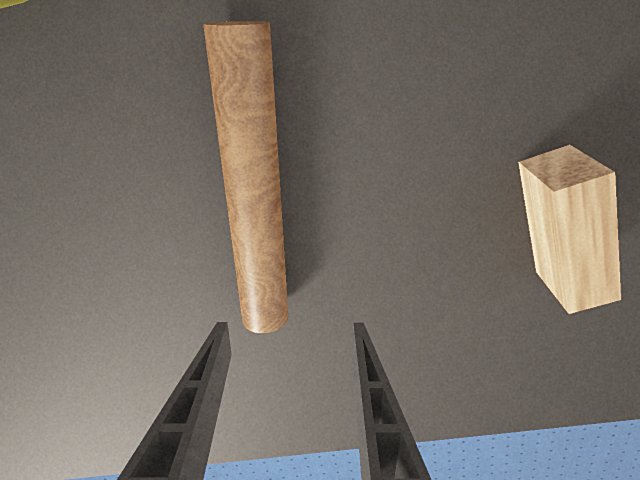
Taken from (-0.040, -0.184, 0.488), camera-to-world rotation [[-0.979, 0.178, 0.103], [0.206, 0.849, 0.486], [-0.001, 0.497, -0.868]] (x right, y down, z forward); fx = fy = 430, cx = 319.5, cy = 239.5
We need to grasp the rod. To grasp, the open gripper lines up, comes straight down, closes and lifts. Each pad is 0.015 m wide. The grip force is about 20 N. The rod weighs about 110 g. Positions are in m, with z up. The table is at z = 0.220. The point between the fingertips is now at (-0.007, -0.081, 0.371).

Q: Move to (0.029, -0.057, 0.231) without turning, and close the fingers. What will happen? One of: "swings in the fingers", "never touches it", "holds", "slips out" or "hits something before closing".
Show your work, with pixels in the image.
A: Open fingertips: (227, 229) and (292, 230)
Their height above the table: 0.011 m
Way in: clear.
The fingers overlap it by 0.023 m from their tips.
Width at the pads: 0.034 m
Once gripped, the pads press on it head-on.
Weight: about 110 g
Center of mass: (253, 196), 0.027 m horizontally from the middle of where it's gripped
The pads can hold that.
Answer: holds

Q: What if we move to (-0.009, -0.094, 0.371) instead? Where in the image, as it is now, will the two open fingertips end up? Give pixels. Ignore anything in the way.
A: (223, 311) and (351, 312)

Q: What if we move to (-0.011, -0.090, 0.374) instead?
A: (230, 323) and (359, 323)

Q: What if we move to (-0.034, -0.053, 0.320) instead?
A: (319, 299) and (410, 300)

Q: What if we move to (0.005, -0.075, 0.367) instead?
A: (205, 348) and (322, 349)
